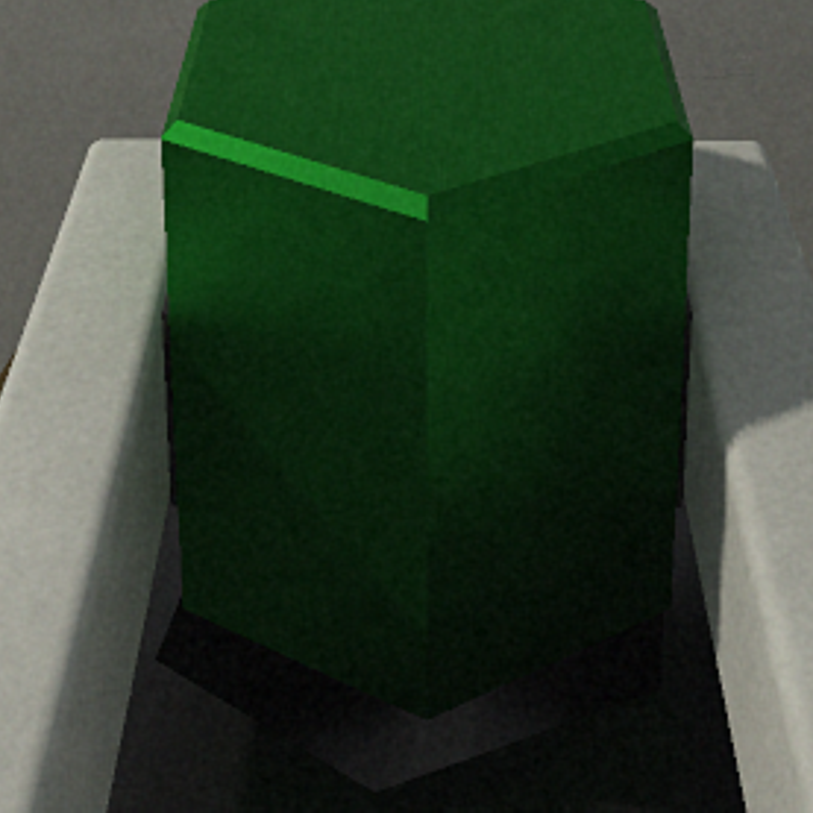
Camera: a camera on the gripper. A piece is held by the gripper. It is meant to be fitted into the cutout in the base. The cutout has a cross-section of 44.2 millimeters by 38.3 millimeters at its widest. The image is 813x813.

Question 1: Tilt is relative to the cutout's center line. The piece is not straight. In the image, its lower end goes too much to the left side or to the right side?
left
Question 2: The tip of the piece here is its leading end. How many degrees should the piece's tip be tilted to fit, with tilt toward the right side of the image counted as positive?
4°
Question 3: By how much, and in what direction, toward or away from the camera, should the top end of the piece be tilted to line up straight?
3° away from the camera
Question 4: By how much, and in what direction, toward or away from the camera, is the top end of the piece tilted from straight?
3° toward the camera
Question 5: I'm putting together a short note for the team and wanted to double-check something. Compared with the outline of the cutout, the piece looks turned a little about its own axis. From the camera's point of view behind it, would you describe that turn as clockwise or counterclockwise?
Counterclockwise
